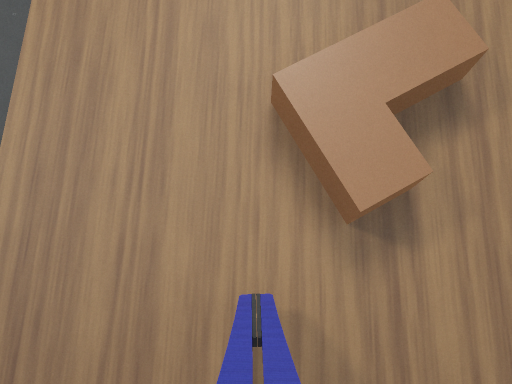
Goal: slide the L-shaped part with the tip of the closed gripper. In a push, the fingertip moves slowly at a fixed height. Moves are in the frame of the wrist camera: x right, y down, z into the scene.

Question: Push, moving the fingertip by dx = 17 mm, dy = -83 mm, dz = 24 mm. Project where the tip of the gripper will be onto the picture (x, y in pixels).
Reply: [300, 68]

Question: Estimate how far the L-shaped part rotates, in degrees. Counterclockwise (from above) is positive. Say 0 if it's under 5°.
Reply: -22
